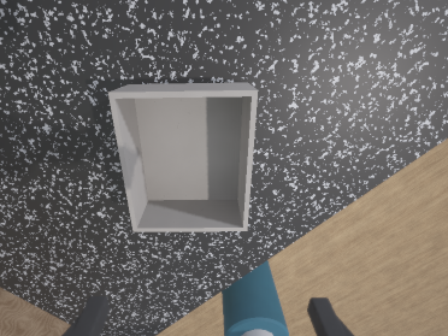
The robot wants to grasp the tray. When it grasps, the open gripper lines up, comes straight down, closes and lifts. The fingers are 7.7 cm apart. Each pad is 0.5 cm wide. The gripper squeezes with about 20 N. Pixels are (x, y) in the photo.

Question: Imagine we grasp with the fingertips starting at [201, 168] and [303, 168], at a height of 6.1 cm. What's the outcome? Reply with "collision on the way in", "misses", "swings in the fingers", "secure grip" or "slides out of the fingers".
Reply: misses
